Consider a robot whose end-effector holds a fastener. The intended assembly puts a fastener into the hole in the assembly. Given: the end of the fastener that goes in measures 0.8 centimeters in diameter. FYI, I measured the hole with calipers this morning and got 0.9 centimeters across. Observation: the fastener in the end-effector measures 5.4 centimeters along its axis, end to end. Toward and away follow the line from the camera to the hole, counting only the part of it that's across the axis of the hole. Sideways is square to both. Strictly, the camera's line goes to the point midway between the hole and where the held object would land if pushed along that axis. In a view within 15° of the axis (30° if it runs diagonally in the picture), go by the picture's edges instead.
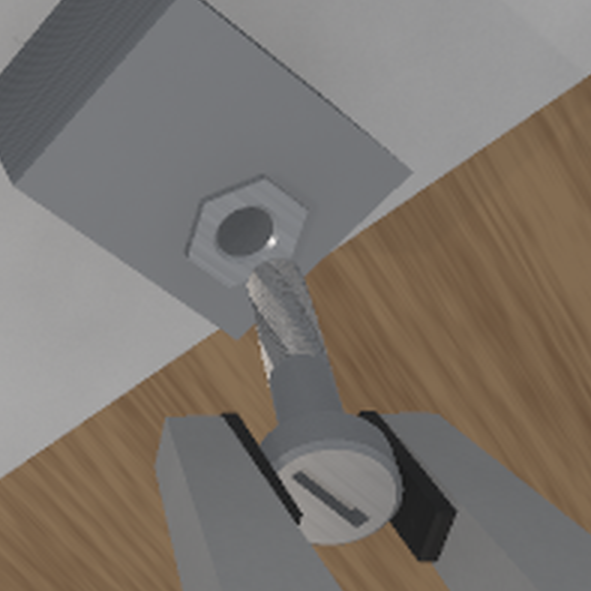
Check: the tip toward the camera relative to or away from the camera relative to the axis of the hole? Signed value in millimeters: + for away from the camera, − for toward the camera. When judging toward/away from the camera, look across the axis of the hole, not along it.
-3.0
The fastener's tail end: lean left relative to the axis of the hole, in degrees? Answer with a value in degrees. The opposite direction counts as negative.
11
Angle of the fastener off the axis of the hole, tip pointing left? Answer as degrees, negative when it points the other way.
-11
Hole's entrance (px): (247, 234)
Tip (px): (275, 280)
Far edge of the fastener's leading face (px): (289, 299)
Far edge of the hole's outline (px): (261, 252)
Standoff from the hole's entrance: 18.4 mm
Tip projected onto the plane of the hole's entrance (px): (231, 226)
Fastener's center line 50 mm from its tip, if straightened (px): (441, 484)
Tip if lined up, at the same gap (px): (292, 289)
